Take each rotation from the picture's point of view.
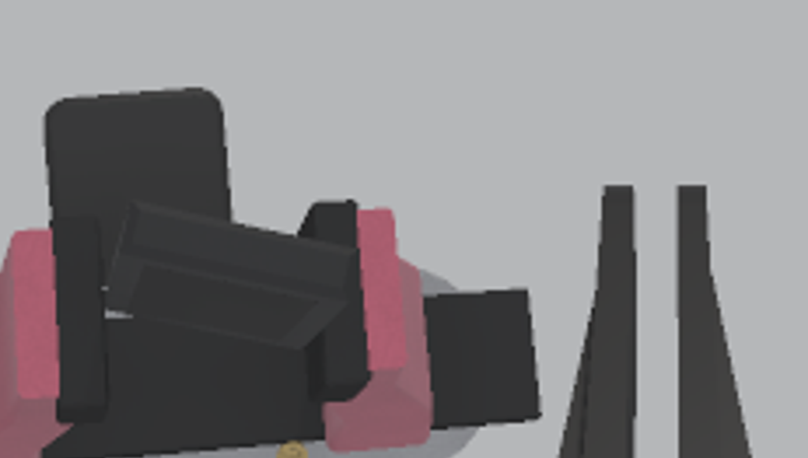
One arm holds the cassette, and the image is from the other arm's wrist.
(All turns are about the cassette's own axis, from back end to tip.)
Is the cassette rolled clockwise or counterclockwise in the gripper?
clockwise
